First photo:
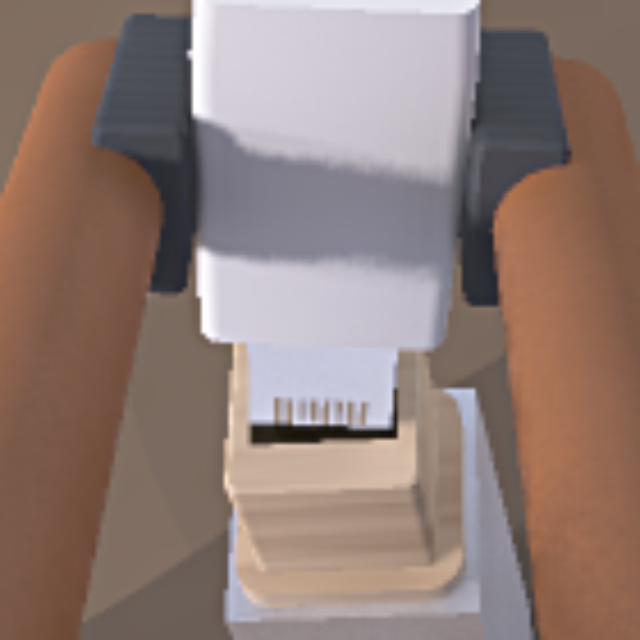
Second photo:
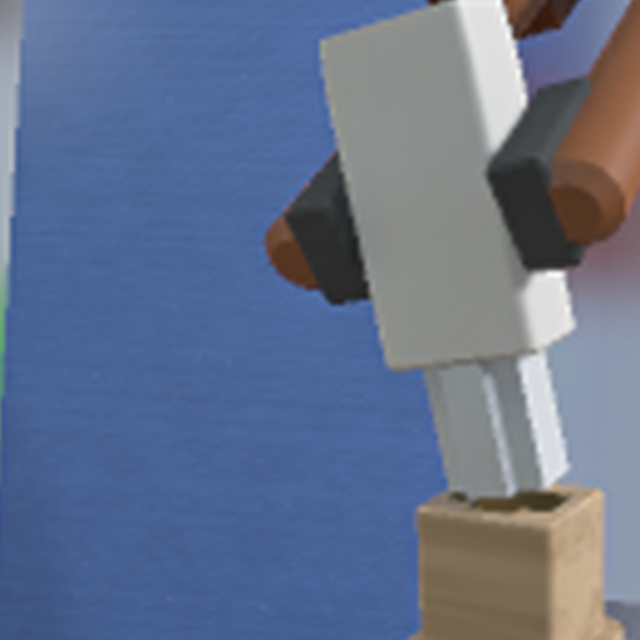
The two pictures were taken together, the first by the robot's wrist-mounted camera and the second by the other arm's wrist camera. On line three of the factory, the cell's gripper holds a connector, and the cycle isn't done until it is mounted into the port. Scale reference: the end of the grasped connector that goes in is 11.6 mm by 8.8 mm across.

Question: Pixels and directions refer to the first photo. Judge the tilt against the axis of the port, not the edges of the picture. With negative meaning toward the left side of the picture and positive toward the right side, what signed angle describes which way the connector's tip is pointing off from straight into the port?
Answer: -10°
